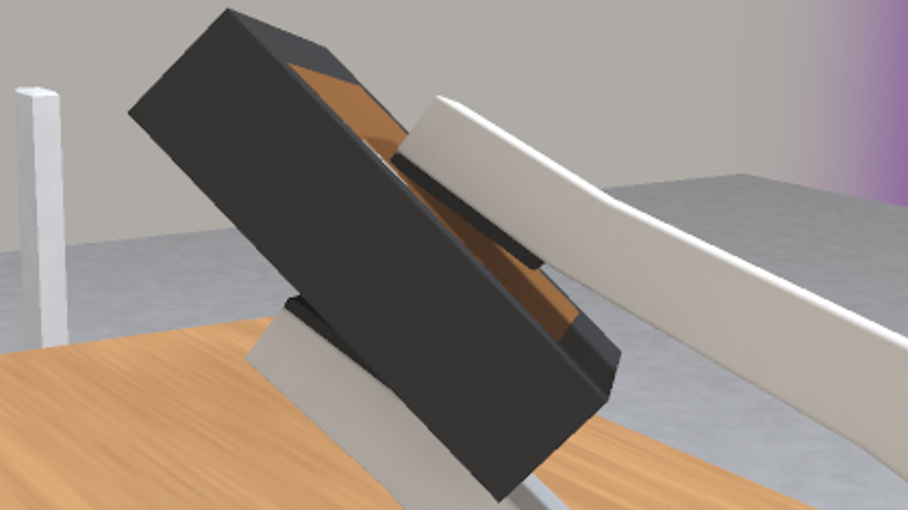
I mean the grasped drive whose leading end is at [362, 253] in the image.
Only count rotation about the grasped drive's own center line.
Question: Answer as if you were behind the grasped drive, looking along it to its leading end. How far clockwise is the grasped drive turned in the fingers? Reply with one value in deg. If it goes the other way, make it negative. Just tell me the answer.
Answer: -9

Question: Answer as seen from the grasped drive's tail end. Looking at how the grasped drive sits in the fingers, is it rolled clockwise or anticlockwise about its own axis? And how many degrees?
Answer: 9° anticlockwise

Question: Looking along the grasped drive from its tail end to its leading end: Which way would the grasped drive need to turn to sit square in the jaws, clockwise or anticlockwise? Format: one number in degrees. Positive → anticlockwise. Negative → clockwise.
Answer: -9
